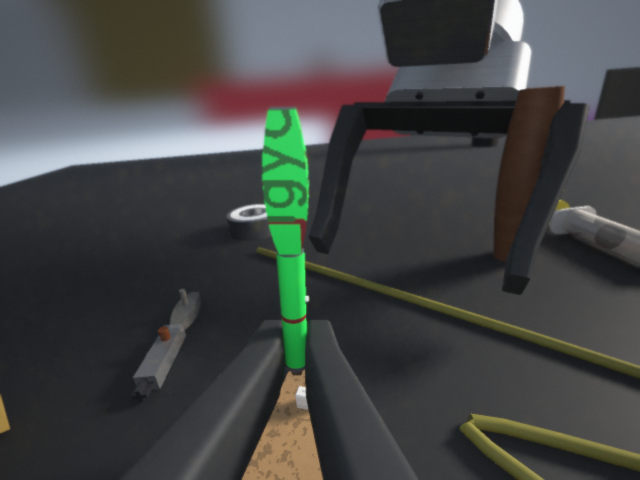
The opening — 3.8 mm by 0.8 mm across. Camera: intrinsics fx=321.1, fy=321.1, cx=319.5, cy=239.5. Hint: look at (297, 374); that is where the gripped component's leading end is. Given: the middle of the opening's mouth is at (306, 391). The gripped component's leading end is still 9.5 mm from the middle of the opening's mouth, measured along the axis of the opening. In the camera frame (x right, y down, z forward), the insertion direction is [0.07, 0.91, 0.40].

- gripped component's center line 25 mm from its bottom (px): (294, 320)
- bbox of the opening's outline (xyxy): [301, 390, 311, 393]
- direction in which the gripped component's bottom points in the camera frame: [0.00, 0.86, 0.51]
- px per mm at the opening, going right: 2.8
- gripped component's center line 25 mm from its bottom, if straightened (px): (288, 314)
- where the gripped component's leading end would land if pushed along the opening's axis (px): (299, 394)
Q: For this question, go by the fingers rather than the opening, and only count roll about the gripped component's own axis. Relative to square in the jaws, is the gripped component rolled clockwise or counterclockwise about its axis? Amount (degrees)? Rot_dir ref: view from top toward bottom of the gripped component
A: Hard to tell from this view: probably between 6° clockwise and 22° counterclockwise. A closer look or another angle would help.
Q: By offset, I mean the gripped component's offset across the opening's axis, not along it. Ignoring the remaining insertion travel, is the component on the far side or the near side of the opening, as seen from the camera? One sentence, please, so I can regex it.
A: It is on the near side.
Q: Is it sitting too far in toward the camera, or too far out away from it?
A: Too far in toward the camera
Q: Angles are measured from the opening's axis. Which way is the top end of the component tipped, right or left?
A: It's tipped right.
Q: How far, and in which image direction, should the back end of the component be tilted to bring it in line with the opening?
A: 3° to the left
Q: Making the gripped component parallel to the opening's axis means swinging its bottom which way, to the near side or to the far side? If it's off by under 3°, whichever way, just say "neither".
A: near side
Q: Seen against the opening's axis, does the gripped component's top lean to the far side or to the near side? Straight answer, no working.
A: near side
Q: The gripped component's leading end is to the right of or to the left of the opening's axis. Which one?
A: left
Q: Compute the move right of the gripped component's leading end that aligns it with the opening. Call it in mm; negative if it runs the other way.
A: 2.4
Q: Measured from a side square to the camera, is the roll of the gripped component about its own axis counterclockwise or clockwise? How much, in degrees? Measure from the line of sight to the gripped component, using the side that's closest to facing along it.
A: Hard to tell from this view: somewhere between 26° clockwise and 2° counterclockwise. I'd look again from closer, or from another side.
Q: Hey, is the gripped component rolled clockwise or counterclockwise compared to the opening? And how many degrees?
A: Can't tell exactly from this view: probably between 6° counterclockwise and 34° counterclockwise. I'd look again from closer, or from another side.
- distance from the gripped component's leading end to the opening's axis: 2.5 mm
